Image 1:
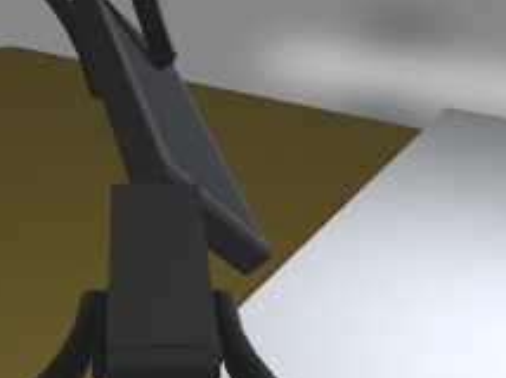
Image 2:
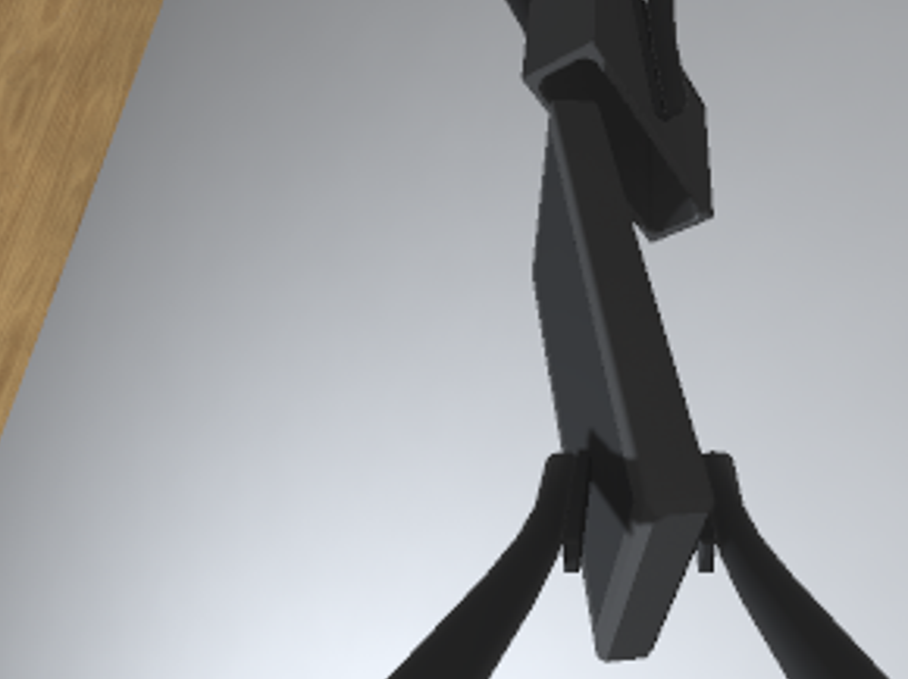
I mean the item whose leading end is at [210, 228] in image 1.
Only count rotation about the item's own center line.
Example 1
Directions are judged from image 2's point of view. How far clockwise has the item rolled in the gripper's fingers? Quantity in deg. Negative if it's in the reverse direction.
11
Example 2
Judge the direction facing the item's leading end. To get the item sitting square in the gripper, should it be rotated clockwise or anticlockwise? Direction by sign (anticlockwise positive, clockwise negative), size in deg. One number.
-11
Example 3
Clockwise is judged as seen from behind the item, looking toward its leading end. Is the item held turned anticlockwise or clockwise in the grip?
clockwise
